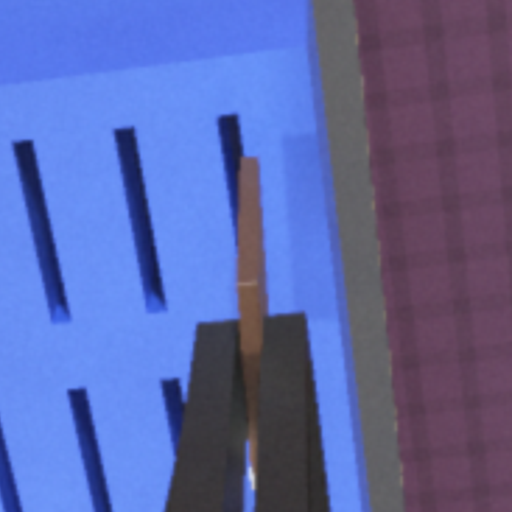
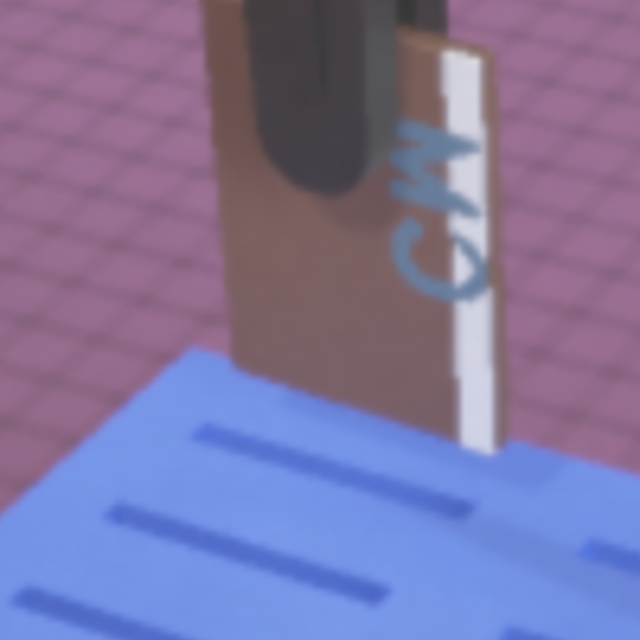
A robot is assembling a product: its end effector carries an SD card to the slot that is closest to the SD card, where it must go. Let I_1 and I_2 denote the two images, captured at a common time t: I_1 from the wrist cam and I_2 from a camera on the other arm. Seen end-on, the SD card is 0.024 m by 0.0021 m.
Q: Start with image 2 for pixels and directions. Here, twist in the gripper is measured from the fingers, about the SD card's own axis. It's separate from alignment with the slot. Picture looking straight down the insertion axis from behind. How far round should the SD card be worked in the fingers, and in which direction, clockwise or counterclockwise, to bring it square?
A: 3.9° counterclockwise

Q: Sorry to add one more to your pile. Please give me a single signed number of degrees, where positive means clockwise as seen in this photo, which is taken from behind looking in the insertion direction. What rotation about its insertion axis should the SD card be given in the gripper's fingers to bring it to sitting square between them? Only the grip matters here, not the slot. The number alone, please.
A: -3.9

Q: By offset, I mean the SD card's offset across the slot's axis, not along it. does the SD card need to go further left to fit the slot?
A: yes

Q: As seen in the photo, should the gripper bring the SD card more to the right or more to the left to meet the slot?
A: It should bring it more to the left.

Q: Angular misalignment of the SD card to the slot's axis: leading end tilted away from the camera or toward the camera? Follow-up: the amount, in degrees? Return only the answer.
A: toward, 1.5 degrees

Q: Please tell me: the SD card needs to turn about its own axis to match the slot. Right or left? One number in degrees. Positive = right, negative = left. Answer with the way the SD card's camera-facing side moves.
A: 3.9

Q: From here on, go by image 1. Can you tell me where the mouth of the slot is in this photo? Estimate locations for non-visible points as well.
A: (241, 211)

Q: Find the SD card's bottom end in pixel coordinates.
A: (256, 252)

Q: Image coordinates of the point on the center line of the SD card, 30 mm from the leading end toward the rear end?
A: (254, 380)

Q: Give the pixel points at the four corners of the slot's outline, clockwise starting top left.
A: (216, 115), (238, 113), (265, 301), (244, 303)

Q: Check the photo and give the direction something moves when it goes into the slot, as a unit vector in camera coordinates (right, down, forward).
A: [0.07, -0.55, 0.83]

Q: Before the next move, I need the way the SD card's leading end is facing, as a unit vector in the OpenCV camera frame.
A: [0.05, -0.53, 0.85]

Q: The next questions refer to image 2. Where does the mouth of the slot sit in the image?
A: (330, 470)

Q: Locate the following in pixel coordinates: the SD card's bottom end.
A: (368, 407)

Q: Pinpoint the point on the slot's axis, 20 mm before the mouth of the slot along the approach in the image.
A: (315, 243)

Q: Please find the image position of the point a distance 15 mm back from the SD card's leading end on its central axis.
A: (357, 231)

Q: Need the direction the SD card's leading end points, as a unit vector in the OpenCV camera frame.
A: [0.08, 0.80, 0.59]

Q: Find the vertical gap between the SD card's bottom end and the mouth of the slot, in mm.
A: 5.7 mm

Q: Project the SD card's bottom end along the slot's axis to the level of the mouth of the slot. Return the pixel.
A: (372, 469)

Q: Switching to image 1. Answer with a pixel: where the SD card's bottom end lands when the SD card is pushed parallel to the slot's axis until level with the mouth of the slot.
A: (257, 231)

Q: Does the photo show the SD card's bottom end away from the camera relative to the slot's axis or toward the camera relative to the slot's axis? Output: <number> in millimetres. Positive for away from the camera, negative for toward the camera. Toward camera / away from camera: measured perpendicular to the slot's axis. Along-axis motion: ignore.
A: 2.5

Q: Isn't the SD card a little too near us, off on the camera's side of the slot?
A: No
